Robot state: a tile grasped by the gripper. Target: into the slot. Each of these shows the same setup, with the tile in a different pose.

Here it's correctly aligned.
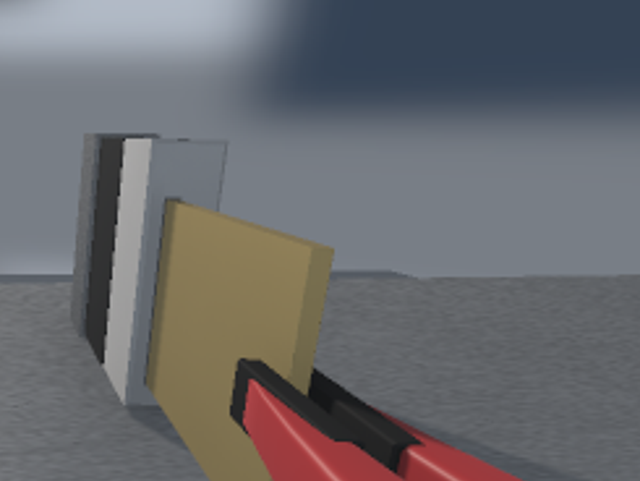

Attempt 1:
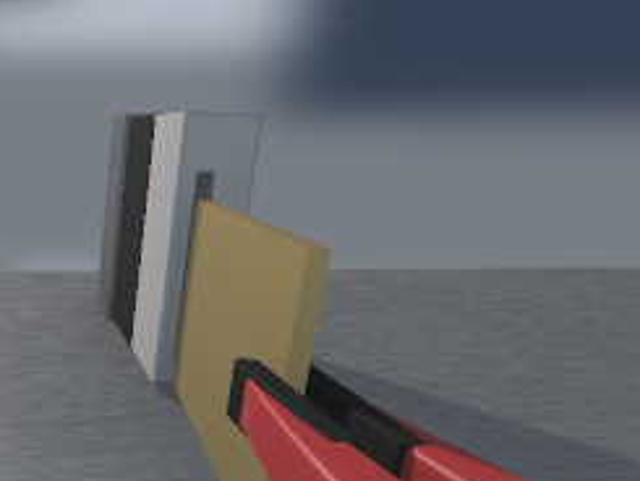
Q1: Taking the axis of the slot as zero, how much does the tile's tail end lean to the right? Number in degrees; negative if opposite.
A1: -4
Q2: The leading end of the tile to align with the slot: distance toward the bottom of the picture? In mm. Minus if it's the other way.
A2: -8.3
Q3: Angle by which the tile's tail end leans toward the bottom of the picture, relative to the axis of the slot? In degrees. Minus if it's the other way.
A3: 0
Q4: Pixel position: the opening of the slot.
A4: (192, 271)

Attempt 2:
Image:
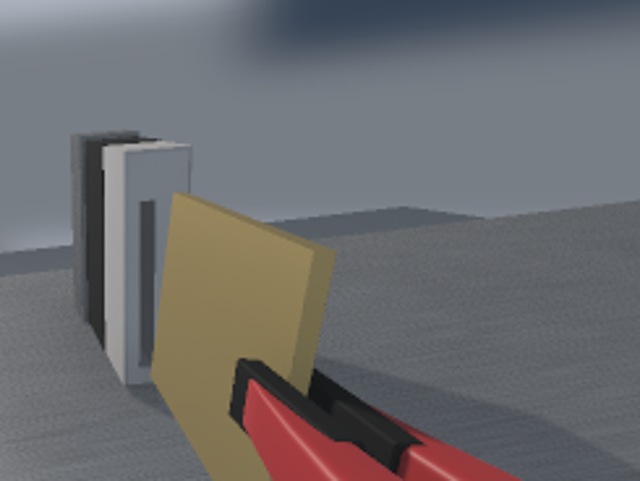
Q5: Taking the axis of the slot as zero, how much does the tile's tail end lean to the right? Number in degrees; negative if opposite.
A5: -1
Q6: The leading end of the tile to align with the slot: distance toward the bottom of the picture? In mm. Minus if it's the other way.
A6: +7.2
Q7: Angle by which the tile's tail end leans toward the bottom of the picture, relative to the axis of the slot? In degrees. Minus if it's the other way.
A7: 0
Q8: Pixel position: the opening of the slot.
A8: (147, 287)

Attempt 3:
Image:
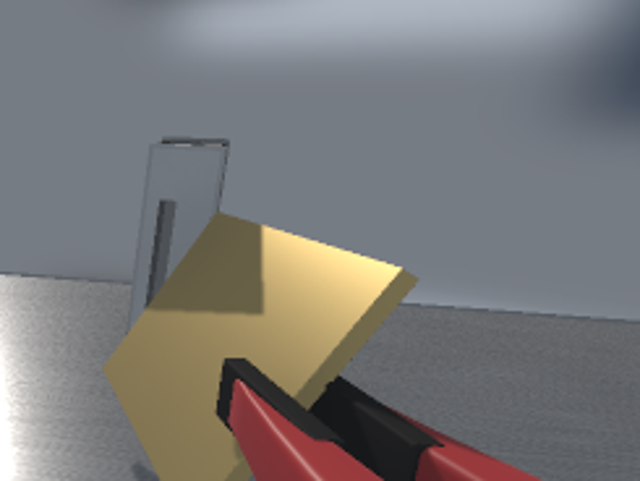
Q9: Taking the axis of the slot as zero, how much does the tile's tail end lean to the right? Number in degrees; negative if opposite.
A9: +19
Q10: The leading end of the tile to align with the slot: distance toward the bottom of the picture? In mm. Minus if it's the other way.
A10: +1.7
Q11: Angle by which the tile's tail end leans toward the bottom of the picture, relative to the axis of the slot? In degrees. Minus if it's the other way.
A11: 0
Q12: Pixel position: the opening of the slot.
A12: (155, 294)

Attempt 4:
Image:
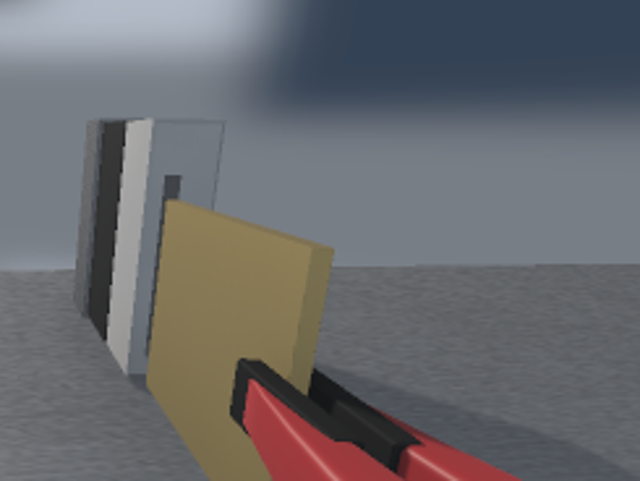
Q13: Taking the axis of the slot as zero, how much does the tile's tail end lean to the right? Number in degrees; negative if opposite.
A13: 0
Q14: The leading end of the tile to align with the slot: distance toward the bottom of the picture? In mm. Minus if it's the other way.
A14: -6.8
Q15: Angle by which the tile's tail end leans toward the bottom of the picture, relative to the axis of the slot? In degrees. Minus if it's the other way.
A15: 0
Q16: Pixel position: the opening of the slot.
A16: (162, 269)

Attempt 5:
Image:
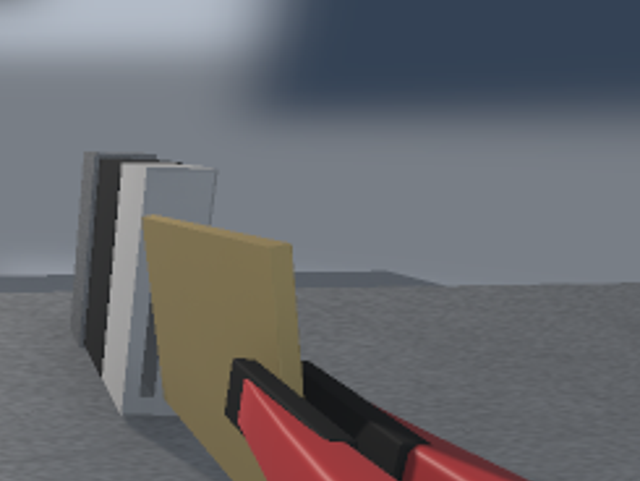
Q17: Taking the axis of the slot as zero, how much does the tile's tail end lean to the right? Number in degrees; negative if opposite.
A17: 0
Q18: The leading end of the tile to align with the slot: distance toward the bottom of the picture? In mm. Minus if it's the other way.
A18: +4.8
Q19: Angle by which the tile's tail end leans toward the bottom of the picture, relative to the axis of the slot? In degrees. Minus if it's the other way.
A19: -3
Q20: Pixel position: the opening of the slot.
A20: (156, 312)

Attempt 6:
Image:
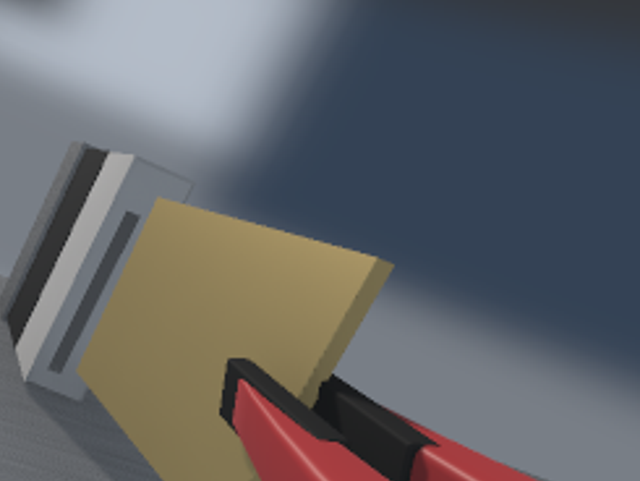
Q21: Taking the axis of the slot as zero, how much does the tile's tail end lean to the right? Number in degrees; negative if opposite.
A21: +7
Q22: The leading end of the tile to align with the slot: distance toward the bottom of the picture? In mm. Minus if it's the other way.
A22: +7.6
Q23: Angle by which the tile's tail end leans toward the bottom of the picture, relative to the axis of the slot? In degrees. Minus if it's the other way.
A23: +1
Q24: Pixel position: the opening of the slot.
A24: (92, 295)

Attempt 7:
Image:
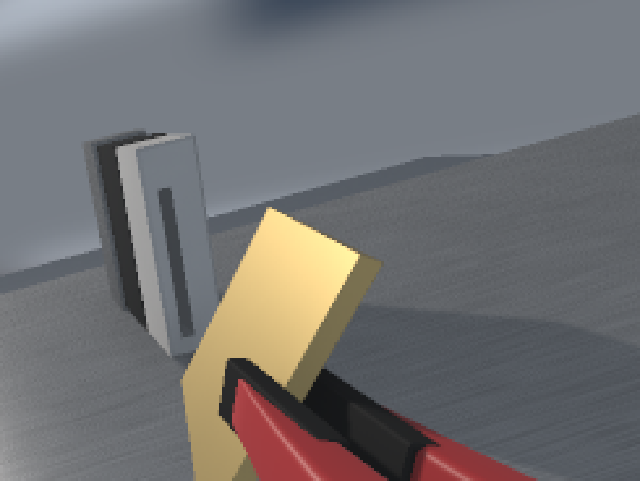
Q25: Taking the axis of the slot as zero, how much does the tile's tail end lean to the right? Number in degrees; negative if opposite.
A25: -14
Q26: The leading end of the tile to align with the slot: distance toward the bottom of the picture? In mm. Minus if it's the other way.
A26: -0.3
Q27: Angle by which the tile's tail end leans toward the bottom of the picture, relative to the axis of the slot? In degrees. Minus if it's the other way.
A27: 0
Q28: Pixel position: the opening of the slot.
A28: (176, 264)
